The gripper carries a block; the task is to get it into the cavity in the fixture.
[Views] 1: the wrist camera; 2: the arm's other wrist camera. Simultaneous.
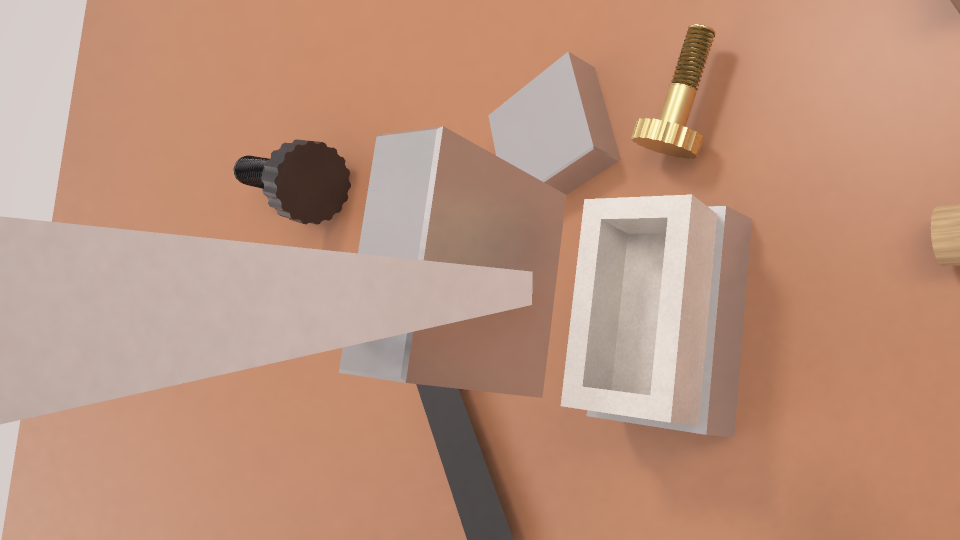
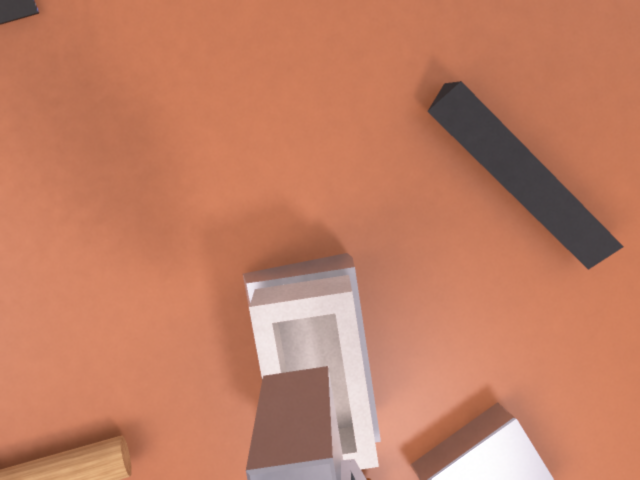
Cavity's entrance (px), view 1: (624, 303)
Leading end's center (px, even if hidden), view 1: (525, 293)
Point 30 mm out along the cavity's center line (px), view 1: (562, 280)
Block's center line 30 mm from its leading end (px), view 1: (424, 261)
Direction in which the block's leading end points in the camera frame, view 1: [0.59, 0.19, 0.79]
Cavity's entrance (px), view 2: (315, 389)
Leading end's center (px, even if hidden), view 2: (309, 451)
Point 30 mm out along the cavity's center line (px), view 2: (315, 441)
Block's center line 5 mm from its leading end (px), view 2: (309, 463)
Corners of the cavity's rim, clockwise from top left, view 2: (271, 322), (335, 313), (357, 452), (296, 461)
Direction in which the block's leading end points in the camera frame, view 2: [-0.01, -0.20, 0.98]
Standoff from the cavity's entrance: 44.2 mm
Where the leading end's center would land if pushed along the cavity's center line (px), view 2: (310, 372)
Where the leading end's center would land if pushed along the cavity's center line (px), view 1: (624, 324)

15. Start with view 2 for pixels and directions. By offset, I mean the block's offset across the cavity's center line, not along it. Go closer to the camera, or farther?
Farther.

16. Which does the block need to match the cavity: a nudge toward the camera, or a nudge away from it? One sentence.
It needs a nudge away from the camera.

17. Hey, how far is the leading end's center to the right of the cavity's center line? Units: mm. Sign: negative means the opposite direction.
-1.3

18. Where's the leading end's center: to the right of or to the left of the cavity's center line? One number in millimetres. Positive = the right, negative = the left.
-1.3

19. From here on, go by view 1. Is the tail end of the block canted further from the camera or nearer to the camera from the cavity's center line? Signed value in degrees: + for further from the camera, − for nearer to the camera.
0

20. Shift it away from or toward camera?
Away

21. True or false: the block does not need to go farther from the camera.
False
